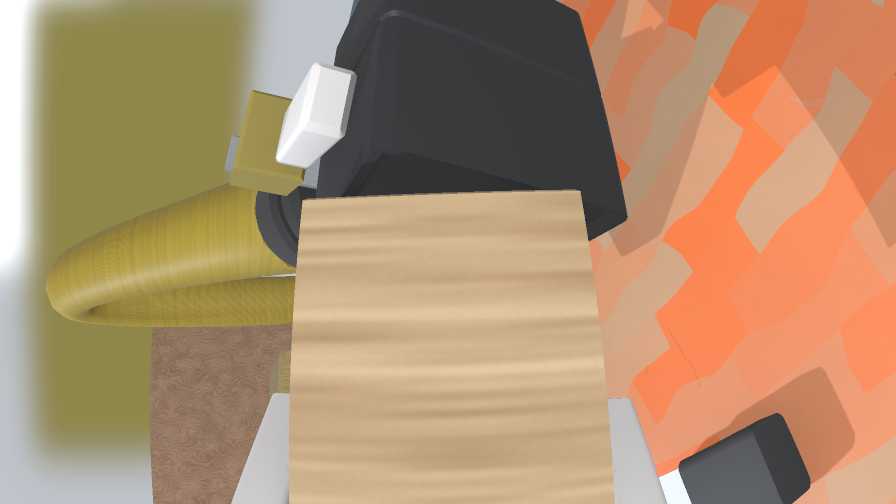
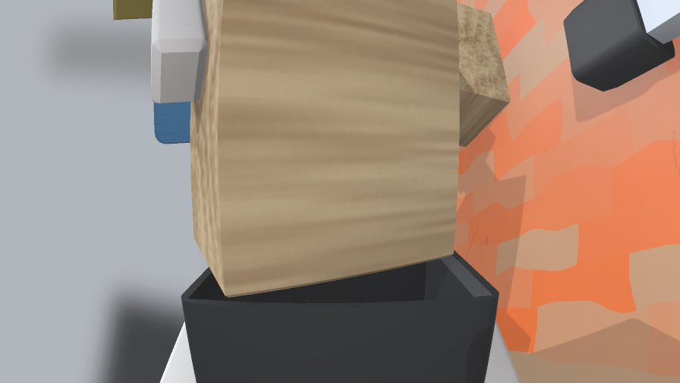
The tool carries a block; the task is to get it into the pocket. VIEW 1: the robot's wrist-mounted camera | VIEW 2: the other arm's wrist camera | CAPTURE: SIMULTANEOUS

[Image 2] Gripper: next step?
Turn the block 28° clockwise, as seen from its tail end. Shift the block 5.9 mm right and 1.8 mm toward the camera. Then push it straight in.
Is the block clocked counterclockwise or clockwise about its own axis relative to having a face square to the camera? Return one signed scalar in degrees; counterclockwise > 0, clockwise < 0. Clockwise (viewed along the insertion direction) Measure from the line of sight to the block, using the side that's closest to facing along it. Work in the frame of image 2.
25
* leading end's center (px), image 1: [443, 236]
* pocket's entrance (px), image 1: [463, 233]
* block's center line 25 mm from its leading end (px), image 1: [446, 351]
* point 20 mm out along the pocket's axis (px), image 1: [466, 320]
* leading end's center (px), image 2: [313, 250]
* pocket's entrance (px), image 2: [339, 262]
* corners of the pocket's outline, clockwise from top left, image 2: [248, 239], [427, 237], [479, 292], [201, 295]
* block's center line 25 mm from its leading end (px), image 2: [313, 142]
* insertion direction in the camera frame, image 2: [0.01, 0.99, 0.12]
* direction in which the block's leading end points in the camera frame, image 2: [-0.01, 0.99, 0.12]
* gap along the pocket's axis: 2.4 mm
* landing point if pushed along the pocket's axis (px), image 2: [314, 260]
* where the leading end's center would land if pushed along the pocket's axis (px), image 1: [442, 226]
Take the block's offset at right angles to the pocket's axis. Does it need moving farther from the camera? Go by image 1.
Yes.
